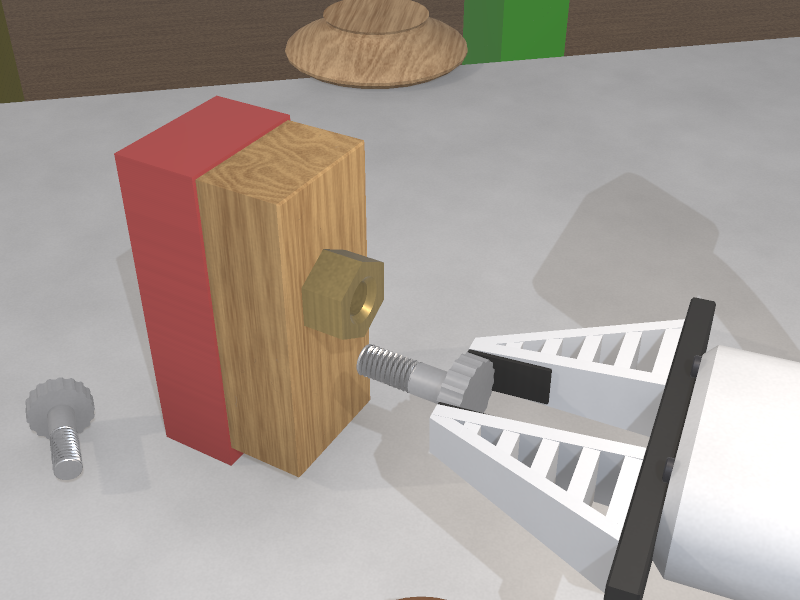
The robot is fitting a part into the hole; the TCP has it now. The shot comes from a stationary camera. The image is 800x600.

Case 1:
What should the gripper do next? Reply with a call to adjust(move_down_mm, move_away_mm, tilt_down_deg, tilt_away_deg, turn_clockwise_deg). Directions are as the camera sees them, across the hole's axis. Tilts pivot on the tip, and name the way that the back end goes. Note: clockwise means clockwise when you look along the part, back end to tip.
adjust(-13.4, 10.3, 0, 0, 0)
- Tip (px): (364, 358)
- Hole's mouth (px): (363, 300)
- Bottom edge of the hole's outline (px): (357, 317)
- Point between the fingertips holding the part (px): (453, 392)
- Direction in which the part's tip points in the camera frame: [-0.87, -0.29, 0.41]
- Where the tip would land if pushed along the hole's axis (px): (327, 345)
